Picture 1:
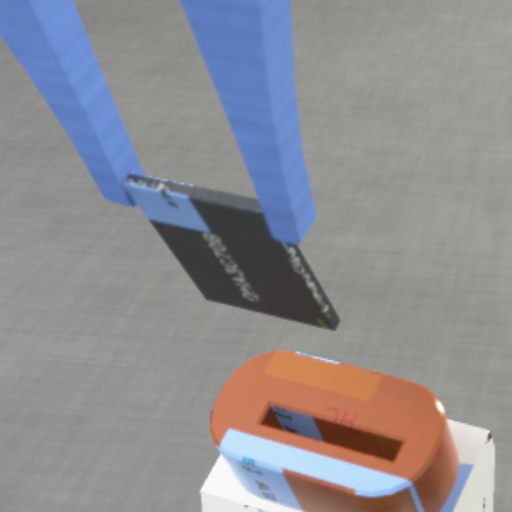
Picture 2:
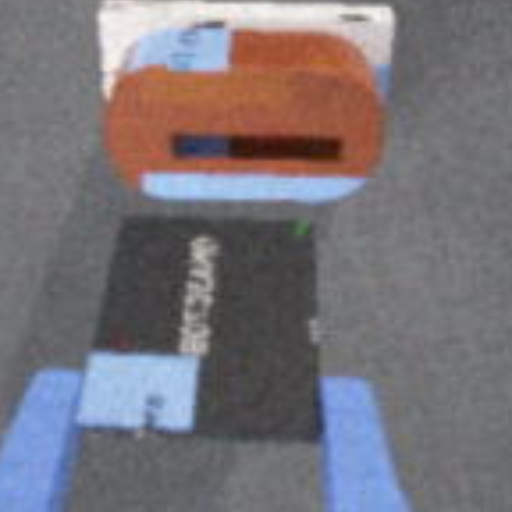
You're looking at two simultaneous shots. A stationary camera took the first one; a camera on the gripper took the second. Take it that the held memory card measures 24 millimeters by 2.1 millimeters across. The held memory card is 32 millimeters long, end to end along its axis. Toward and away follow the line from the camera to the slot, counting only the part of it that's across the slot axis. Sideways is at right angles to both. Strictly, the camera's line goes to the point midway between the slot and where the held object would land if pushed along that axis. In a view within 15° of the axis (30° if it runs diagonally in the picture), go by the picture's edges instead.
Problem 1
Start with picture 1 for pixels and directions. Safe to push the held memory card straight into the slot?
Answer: Not yet. Swing the held memory card's back end 5° to the right and 4° away from the viewer, pivoting on its leading end. Shift the held memory card 6.7 mm toward the viewer. Then push it straight in.

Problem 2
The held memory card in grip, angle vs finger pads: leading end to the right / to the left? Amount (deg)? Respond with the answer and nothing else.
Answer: 1° right
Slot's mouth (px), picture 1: [330, 431]
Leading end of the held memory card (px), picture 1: [272, 310]
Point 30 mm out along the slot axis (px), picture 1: [282, 328]
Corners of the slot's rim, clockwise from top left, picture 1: [269, 403], [403, 439], [393, 460], [259, 422]
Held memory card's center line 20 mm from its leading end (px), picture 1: [226, 240]
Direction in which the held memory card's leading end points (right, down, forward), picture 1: [0.25, 0.50, 0.83]
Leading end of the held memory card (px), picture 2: [218, 223]
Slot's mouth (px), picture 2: [257, 149]
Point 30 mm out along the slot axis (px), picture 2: [256, 266]
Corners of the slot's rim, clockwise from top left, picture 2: [172, 135], [343, 139], [341, 163], [173, 159]
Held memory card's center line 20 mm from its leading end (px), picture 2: [207, 342]
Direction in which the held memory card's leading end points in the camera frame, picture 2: [0.03, -0.63, 0.78]
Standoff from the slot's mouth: 27.1 mm
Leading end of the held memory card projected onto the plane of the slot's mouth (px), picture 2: [225, 123]
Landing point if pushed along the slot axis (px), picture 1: [315, 403]
